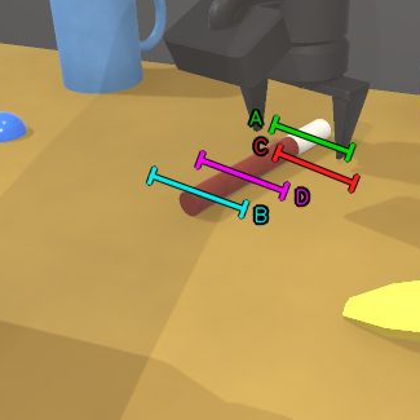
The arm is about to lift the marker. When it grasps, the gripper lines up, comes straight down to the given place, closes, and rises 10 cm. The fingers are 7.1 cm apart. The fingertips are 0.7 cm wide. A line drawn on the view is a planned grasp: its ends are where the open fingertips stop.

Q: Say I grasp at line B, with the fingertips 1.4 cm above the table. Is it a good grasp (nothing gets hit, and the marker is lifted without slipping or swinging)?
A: No
